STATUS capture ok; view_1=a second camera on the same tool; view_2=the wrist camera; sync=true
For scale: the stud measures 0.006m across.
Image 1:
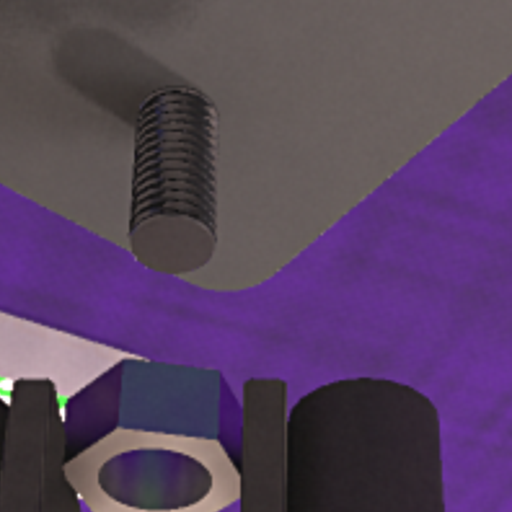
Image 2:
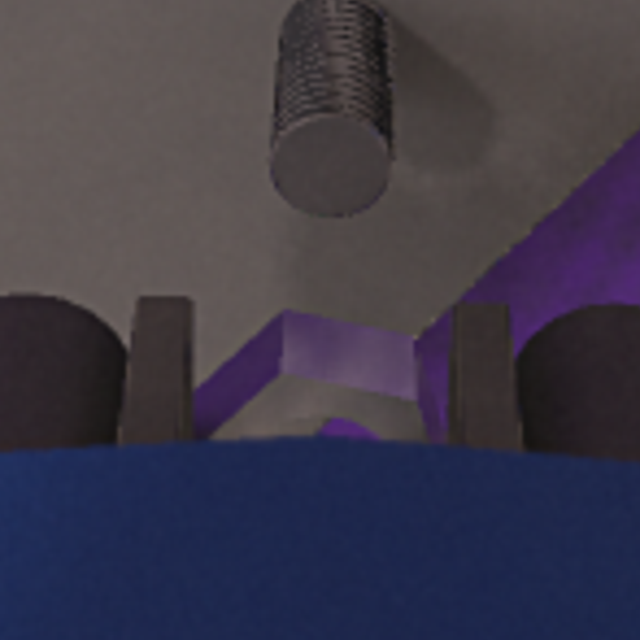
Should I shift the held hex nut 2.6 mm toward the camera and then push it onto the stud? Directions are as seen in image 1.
No. That move goes the wrong way. Swing the held hex nut's back end 3 deg toward the camera, pivoting on its leading end. Shift the held hex nut 2.6 mm away from the camera. Then push it straight on.
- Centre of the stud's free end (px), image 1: [172, 246]
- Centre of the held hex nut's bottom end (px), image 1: [159, 408]
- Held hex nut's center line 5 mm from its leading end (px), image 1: [155, 479]
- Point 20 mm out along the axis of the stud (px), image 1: [160, 492]
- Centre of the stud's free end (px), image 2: [330, 167]
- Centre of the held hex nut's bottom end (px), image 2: [322, 413]
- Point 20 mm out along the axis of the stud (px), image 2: [319, 425]
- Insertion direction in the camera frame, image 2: [0.01, -0.43, 0.90]
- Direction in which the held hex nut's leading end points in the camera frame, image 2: [0.00, -0.39, 0.92]
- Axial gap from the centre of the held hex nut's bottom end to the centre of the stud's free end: 15.7 mm
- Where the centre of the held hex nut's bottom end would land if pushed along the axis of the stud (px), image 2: [330, 214]
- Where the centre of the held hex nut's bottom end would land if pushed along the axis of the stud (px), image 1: [168, 218]
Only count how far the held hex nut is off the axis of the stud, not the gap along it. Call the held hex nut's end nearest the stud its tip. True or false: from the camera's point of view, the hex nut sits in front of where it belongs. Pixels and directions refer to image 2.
False
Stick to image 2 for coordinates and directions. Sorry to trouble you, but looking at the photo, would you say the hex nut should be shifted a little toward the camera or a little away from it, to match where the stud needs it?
toward
